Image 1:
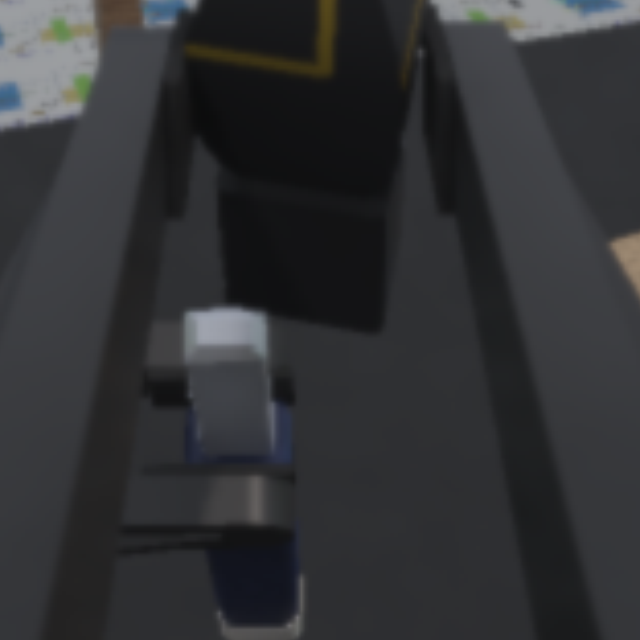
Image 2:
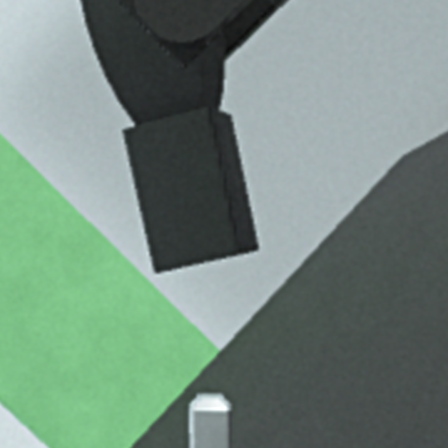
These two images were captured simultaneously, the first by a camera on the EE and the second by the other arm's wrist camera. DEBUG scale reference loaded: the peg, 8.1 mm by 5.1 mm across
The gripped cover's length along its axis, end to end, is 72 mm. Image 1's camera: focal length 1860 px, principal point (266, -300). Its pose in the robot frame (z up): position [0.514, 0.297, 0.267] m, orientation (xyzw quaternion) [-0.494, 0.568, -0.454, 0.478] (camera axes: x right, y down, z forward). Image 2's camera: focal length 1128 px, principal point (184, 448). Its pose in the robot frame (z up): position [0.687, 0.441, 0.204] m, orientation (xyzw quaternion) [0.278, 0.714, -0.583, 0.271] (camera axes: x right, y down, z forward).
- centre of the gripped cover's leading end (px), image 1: (314, 267)
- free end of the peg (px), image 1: (224, 331)
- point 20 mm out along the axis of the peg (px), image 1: (214, 258)
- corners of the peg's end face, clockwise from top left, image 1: (192, 314), (256, 313), (256, 348), (191, 349)
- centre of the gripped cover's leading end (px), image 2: (208, 262)
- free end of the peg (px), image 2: (210, 396)
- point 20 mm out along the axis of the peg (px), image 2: (210, 236)
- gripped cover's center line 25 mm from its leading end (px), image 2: (167, 69)
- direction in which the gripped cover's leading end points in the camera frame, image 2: [0.22, 0.96, 0.16]
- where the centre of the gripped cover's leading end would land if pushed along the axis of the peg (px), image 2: (208, 388)
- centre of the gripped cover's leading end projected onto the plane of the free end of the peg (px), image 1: (315, 328)
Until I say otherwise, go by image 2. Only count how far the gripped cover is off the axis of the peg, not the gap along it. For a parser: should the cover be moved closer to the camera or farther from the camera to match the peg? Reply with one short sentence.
It should be moved closer to the camera.
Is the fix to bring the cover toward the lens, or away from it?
Toward the lens, 9.1 mm.
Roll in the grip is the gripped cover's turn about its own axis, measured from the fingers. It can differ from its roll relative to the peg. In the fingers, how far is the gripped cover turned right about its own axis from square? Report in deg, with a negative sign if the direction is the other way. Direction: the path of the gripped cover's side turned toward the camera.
-13
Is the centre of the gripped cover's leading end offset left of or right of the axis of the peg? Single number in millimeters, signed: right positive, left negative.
-0.2
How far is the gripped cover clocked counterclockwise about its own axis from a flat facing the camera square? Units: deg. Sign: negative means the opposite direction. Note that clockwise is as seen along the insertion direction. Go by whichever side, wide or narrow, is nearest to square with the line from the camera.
-13
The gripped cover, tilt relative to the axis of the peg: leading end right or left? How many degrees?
right, 12°
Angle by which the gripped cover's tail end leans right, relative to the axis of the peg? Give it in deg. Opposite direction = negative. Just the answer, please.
-12
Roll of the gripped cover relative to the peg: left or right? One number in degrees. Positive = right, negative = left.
-13
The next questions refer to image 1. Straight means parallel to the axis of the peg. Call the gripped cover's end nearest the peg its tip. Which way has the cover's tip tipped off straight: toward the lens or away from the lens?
Toward the lens, by 12°.
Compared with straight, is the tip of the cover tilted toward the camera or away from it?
The tip is tilted 12° toward the camera.
